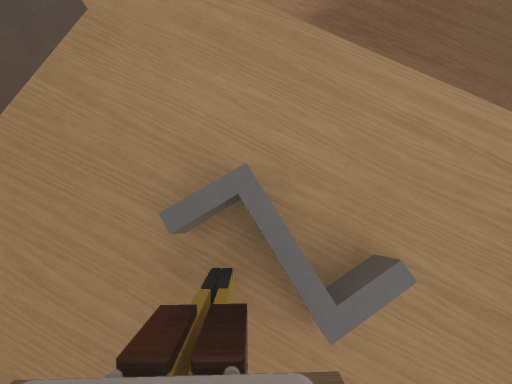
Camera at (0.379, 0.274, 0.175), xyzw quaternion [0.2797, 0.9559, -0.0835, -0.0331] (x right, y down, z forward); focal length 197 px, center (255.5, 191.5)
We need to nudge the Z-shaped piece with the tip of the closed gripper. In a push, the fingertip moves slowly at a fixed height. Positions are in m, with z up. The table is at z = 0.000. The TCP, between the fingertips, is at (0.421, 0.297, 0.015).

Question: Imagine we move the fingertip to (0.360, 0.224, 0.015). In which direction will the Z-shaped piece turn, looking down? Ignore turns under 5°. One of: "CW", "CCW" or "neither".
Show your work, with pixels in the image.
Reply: The push goes from (222, 283) to (239, 164).
In the image, it goes mostly up.
The center of mass is at (281, 245).
The push's line passes left of the center of mass.
Pushing up, left of the center of mass, turns it clockwise.
Answer: CW
